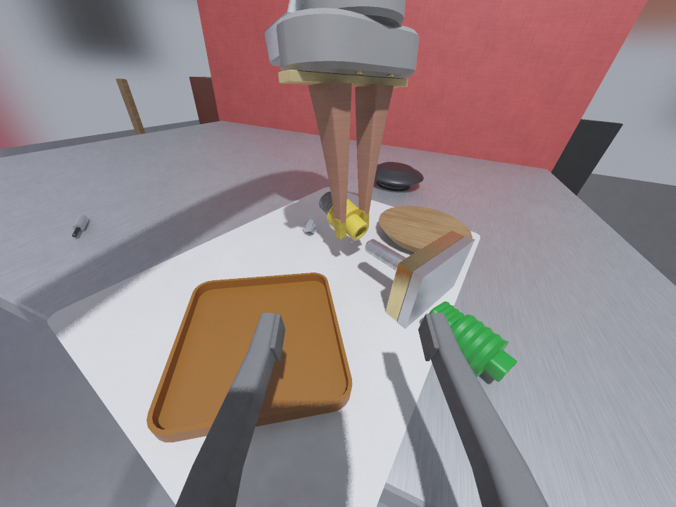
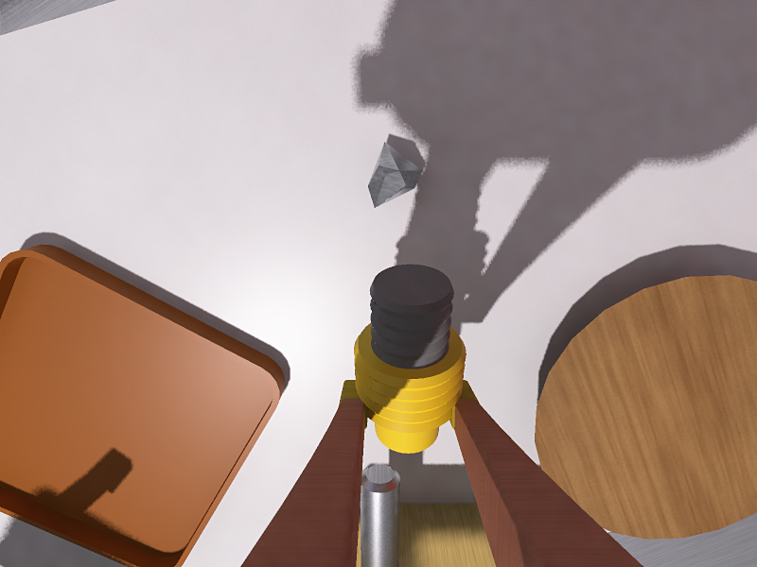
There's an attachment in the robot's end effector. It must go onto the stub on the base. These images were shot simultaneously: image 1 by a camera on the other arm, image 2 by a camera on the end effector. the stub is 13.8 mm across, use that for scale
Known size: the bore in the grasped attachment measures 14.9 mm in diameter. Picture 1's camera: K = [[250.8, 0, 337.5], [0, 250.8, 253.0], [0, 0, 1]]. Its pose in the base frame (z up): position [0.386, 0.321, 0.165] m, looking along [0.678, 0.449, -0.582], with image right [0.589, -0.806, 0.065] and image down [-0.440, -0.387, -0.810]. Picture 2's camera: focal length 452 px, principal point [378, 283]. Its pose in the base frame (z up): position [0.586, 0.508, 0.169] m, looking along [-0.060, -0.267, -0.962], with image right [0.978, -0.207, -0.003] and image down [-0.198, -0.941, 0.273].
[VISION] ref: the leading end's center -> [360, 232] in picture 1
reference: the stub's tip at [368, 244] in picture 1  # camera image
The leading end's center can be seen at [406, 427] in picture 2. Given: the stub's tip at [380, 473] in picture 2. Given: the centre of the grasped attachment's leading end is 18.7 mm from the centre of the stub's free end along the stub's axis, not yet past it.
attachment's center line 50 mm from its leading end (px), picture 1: [329, 202]
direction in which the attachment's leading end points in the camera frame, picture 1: [0.63, 0.67, -0.39]
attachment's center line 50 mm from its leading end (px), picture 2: [411, 301]
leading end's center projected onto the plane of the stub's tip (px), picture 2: [405, 474]
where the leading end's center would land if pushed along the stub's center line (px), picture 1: [375, 241]
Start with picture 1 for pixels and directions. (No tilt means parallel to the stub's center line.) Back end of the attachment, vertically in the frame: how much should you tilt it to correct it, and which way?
12.1°, down
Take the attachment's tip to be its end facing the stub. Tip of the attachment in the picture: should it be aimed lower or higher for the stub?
higher
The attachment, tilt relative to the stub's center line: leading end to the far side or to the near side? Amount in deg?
far side, 10.4°
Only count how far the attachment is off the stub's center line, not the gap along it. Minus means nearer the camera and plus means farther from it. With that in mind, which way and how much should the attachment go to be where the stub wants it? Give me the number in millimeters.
-7 mm
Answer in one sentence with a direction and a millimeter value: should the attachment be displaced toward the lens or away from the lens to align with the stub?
It should be displaced 7 mm toward the lens.
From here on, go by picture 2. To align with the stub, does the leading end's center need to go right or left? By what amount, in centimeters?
left, 0.9 cm
